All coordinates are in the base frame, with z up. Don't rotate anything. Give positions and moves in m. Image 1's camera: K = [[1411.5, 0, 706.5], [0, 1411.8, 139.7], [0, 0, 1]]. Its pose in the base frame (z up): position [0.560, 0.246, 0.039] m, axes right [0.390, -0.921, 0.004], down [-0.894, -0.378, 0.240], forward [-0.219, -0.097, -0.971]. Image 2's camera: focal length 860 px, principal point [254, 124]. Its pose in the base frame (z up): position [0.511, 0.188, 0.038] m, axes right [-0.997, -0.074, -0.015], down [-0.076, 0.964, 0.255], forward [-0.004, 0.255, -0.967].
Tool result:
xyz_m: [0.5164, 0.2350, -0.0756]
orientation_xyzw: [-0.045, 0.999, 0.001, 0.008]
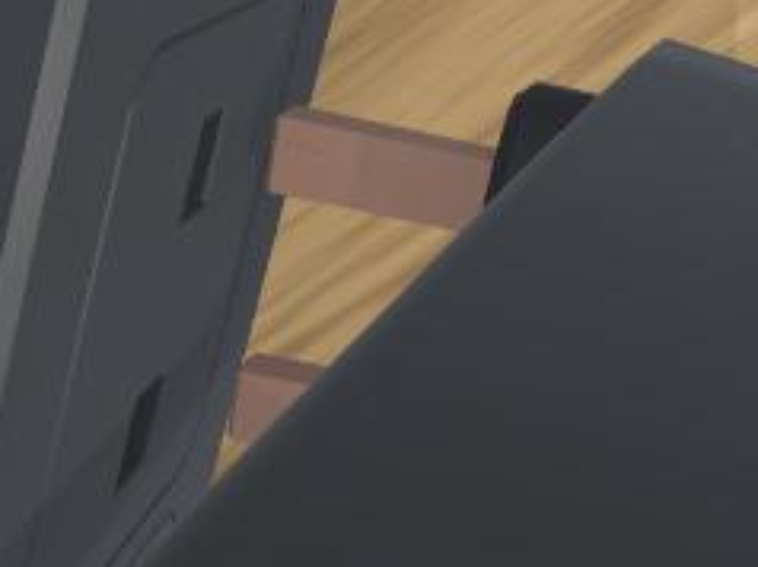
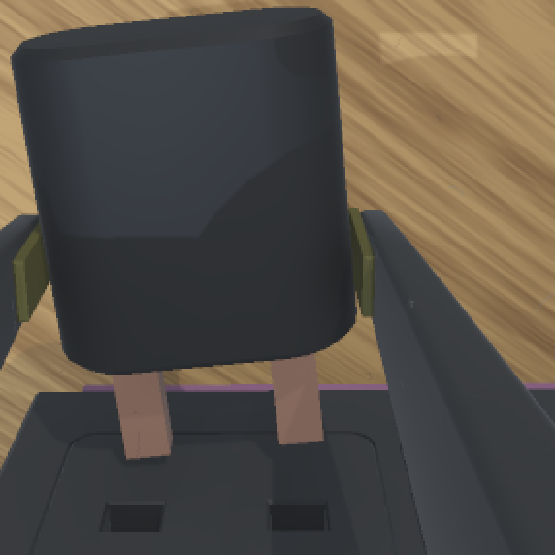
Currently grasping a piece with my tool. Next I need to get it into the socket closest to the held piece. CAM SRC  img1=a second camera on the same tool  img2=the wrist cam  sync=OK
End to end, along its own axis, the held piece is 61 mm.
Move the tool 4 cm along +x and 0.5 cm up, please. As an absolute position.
[0.5564, 0.2350, -0.0706]
